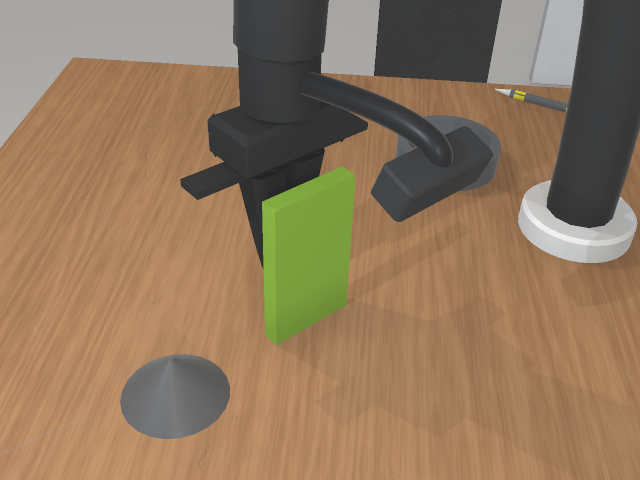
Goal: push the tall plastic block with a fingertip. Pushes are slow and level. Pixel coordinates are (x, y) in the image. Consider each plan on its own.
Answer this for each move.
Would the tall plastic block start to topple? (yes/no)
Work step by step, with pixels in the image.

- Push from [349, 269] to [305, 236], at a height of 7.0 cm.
Center of mass: [308, 258]
The push is 7.0 cm up, and the edge of the base is 0.6 cm past the center of mass.
Tipping takes table friction over about 0.1, and most tables have more.
Answer: yes

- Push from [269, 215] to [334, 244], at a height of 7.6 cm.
Center of mass: [308, 258]
The push is 7.6 cm up, and the edge of the base is 0.7 cm past the center of mass.
Tipping takes table friction over about 0.1, and most tables have more.
Answer: yes
